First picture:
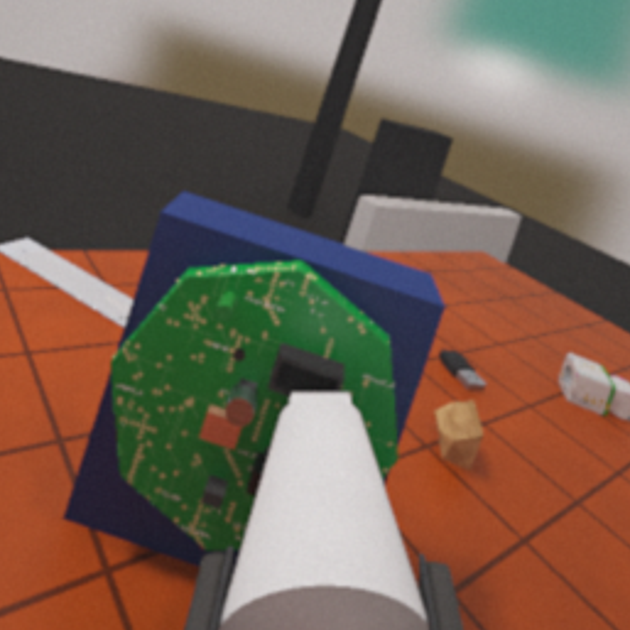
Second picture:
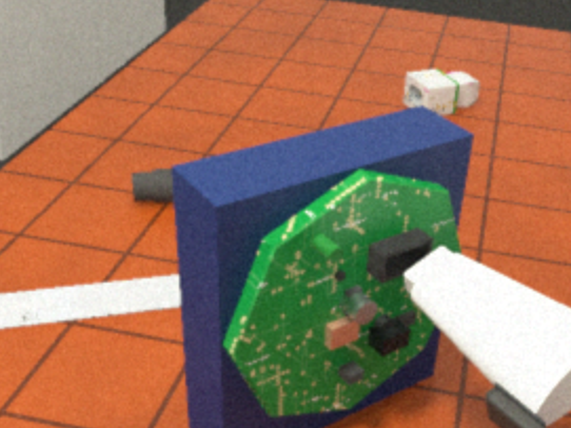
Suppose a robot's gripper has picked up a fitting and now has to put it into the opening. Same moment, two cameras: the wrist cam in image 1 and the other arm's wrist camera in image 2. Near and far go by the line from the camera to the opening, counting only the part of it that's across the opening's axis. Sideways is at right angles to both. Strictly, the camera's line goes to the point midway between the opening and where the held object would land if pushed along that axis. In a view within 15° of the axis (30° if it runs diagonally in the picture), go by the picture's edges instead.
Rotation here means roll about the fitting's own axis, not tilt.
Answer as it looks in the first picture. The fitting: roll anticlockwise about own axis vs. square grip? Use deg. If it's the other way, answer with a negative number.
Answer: 0
